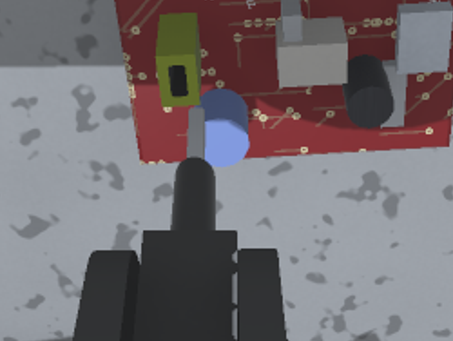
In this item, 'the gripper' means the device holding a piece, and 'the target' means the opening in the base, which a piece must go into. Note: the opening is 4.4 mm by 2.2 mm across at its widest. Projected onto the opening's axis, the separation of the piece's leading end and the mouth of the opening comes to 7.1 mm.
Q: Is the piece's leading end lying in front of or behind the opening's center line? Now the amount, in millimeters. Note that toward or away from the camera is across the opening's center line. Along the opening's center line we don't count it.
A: 1.3 mm behind

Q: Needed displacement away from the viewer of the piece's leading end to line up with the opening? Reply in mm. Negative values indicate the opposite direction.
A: -1.3

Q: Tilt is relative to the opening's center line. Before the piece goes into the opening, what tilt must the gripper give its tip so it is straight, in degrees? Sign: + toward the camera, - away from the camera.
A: -5°

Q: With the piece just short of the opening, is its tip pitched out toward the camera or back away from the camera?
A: Out toward the camera

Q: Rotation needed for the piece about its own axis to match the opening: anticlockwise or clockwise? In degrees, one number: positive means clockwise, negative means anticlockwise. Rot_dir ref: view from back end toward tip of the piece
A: -3

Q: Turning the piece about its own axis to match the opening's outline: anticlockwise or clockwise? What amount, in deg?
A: 3° anticlockwise
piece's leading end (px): [197, 121]
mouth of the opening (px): [178, 81]
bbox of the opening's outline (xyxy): [167, 64, 188, 97]
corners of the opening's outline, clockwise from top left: [167, 66], [185, 64], [188, 96], [171, 97]
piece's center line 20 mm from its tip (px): [193, 233]
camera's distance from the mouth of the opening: 12.3 cm
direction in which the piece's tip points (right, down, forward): [-0.01, -0.75, 0.66]
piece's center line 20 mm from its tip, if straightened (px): [193, 220]
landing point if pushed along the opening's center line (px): [198, 92]
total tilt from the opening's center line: 5°
